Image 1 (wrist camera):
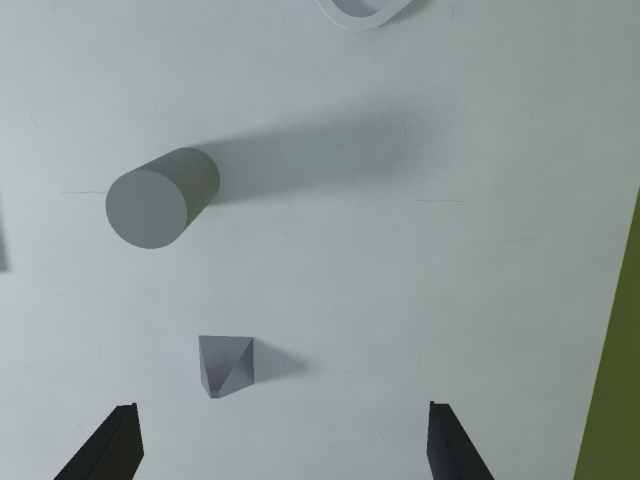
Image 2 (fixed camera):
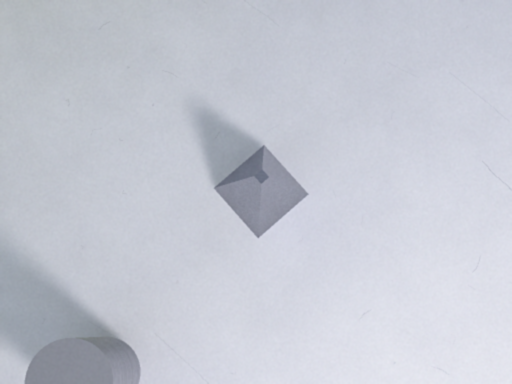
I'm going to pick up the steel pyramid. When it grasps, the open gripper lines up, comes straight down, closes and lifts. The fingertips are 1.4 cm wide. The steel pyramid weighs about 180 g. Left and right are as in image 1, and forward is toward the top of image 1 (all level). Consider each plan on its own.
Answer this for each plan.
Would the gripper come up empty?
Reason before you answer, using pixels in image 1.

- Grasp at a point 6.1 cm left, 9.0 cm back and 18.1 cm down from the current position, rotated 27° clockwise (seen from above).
Open fingertips: [164, 332] and [260, 372]
Their height above the table: 3.0 cm
Way in: clear.
Between the pads: nothing. They close 0.5 cm to the side of it.
Answer: Yes

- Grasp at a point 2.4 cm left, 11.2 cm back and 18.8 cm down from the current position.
Open fingertips: [224, 376] and [323, 376]
Their height above the table: 2.3 cm
Way in: a finger hits the steel pyramid at [219, 398].
Answer: Yes

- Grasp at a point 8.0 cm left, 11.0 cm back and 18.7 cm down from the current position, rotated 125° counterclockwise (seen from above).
Open fingertips: [155, 339] and [219, 409]
Their height above the table: 2.4 cm
Way in: clear.
The fingers overlap it by 0.9 cm from their tips.
They meet a corner or a slope.
That's too steep for friction to hold.
Answer: Yes
